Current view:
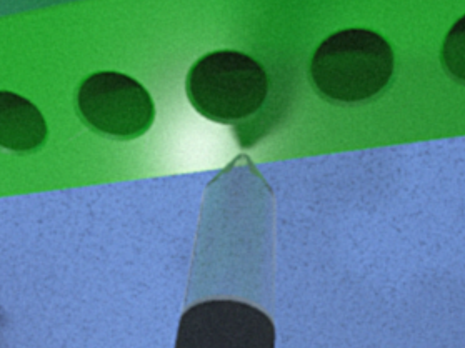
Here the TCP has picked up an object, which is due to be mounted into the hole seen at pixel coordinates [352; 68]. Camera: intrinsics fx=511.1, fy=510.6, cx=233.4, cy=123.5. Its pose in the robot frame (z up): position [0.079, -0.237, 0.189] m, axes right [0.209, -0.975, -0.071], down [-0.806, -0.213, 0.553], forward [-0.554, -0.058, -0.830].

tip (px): (242, 160)
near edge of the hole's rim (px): (353, 30)
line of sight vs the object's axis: 38°
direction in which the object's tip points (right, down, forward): [0.07, -0.55, 0.83]
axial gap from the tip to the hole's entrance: 3 mm
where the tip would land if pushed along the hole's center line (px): (243, 151)
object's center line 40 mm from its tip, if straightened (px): (229, 302)
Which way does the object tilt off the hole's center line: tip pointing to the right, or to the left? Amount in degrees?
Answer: 0°
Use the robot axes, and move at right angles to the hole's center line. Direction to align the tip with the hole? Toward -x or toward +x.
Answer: +x
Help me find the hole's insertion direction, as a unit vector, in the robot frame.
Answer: [0.00, 0.00, -1.00]
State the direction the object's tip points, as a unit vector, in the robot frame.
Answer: [0.00, 0.00, -1.00]
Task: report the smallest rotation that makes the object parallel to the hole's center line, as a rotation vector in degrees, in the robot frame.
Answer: [0, 0, 0]
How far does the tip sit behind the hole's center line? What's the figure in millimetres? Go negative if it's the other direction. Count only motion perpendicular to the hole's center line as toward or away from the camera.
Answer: 21
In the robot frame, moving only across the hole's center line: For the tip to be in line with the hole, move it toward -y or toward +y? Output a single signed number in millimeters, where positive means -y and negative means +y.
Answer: 18
